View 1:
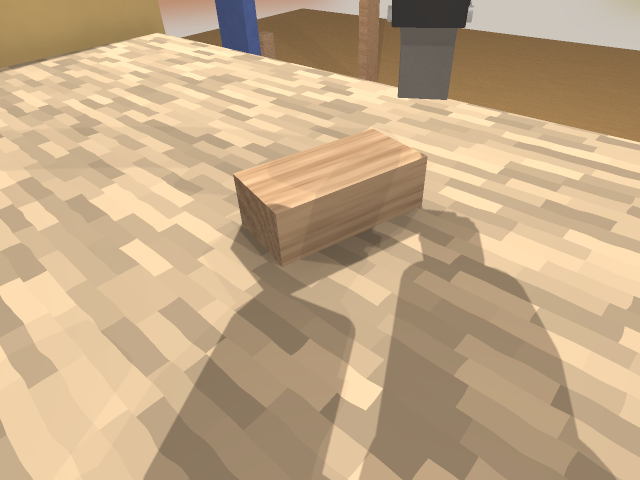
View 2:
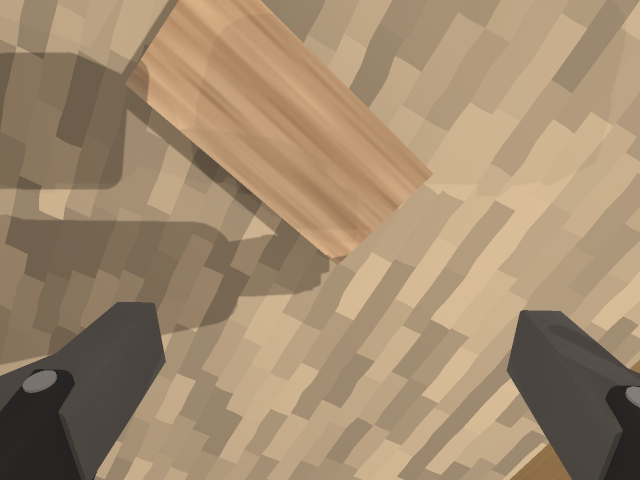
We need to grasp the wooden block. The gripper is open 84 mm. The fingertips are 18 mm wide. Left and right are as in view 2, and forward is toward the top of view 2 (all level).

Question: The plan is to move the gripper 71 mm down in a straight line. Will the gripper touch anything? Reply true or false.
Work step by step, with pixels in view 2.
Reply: Path of the gripper's tip: (333, 338) to (335, 232)
Height above the table: 78 mm to 8 mm
Nothing is in the way.
Answer: false
